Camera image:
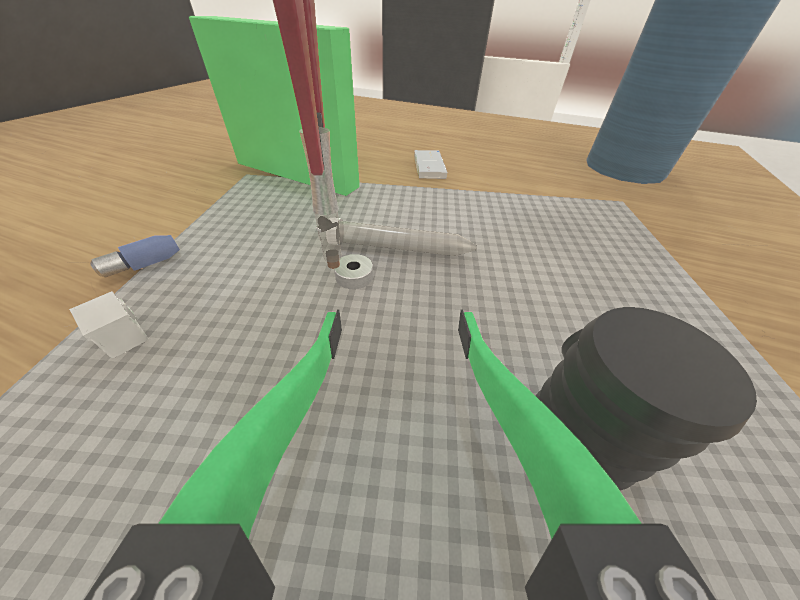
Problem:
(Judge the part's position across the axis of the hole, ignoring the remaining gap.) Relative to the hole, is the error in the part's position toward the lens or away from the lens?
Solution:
Toward the lens
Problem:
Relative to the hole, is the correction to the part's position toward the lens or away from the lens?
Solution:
Away from the lens
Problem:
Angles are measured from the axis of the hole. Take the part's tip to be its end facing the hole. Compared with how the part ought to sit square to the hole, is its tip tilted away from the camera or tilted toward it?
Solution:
Toward it
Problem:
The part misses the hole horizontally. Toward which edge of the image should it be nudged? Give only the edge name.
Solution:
right
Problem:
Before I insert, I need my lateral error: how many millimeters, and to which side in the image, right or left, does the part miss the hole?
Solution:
10 mm, left
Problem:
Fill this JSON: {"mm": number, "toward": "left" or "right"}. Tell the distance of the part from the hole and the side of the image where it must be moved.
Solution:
{"mm": 10, "toward": "right"}
